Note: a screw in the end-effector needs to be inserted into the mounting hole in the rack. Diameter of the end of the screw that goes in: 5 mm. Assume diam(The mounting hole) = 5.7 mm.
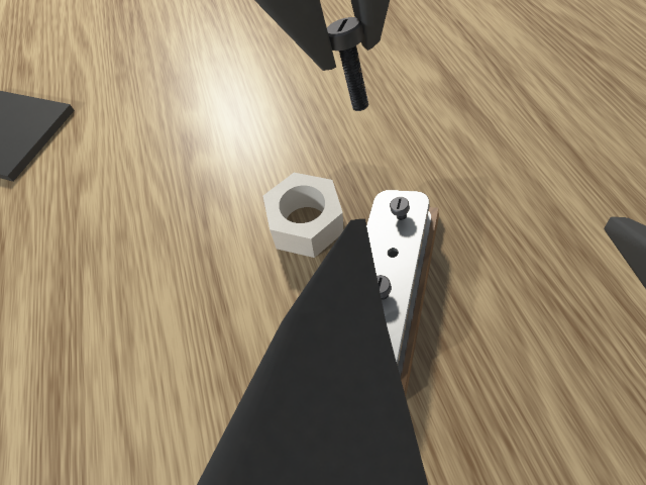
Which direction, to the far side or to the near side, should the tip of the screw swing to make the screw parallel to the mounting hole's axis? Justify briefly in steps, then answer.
Tip at (360, 106)
20 mm back along its center line: (345, 38)
If it were straight, that would be at (344, 43)
The difference has a component of 4.7 px to the far side
At about 2.09 px/mm, that's 4.7 / 2.09 = 2.2 mm
Its tail end leans asin(2.2 / 20) = 6° that way, so its tip points to the near side
=> Far side
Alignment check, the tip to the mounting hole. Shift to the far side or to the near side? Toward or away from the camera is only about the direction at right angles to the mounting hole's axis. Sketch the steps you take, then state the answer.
Tip at (360, 106), mounting hole at (392, 252)
Gap along the axis ≈ 90.0 mm
Pushed straight in, it lands at (399, 259)
Its miss has a component of 8.4 px to the near side
Scale that way ≈ 1.79 px/mm
Offset = 8.4 / 1.79 = 4.7 mm
=> Far side
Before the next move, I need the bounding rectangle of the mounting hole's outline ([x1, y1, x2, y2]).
[386, 247, 398, 257]
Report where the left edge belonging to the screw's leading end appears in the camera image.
(352, 109)
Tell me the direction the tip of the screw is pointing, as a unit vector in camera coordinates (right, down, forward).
[0.26, 0.63, 0.73]
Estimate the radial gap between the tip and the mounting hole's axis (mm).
5.1
